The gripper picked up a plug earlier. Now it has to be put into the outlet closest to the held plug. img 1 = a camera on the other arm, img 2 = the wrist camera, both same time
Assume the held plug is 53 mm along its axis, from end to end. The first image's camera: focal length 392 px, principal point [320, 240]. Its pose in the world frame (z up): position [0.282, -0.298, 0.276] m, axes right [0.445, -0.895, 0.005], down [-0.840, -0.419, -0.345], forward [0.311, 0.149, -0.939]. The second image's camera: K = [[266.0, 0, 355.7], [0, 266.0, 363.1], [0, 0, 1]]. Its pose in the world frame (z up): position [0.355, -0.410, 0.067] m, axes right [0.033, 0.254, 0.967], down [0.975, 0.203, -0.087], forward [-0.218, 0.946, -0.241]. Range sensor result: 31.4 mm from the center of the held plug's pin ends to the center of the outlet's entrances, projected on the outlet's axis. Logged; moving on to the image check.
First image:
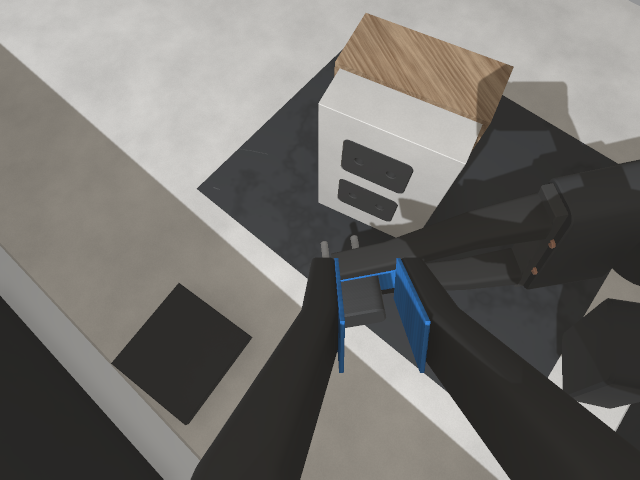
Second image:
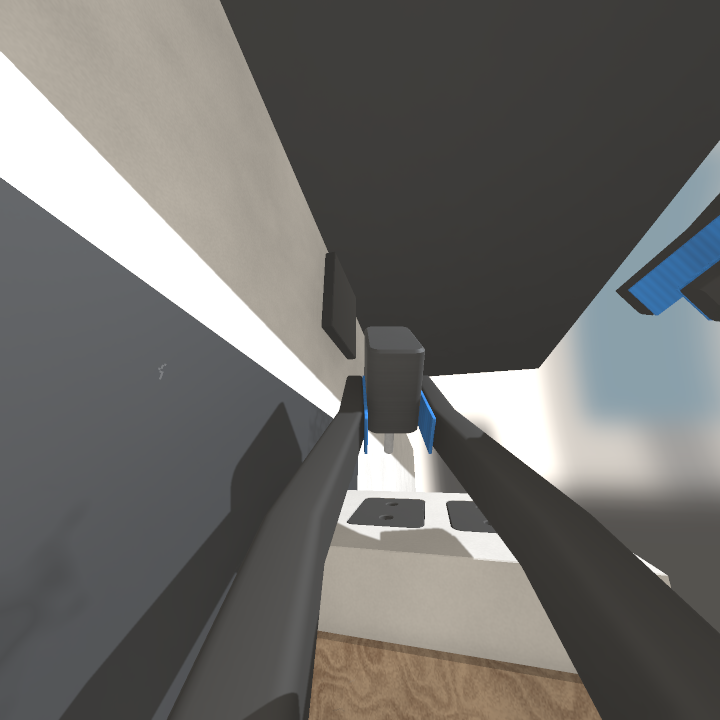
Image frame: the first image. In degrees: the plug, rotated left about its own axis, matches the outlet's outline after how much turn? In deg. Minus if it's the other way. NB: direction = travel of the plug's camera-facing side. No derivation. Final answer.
-14
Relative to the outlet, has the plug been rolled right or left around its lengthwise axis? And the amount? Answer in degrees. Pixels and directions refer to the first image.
14 degrees left
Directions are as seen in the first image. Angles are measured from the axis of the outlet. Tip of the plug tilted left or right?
Left
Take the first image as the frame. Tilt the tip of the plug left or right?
Right
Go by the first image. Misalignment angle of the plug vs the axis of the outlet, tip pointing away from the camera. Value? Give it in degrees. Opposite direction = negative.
15
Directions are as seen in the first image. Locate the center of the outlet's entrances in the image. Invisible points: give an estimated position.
[365, 201]
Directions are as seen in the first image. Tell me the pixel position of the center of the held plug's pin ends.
[338, 239]
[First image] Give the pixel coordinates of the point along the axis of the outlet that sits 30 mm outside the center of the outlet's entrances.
[346, 240]
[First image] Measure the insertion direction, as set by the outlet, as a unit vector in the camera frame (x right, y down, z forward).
[0.45, -0.84, 0.31]
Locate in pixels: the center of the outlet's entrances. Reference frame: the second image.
[389, 510]
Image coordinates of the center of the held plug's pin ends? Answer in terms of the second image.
[386, 438]
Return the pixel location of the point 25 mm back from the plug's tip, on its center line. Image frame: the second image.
[388, 394]
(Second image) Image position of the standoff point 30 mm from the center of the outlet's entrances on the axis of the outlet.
[385, 442]
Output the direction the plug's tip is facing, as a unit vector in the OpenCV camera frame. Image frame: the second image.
[0.00, 0.93, 0.36]
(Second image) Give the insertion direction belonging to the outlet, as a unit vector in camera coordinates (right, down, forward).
[0.03, 0.98, -0.22]
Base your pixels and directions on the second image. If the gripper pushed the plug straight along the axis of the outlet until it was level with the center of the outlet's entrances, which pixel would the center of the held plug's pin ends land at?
[390, 507]
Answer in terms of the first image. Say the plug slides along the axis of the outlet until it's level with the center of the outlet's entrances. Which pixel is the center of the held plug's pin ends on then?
[359, 198]
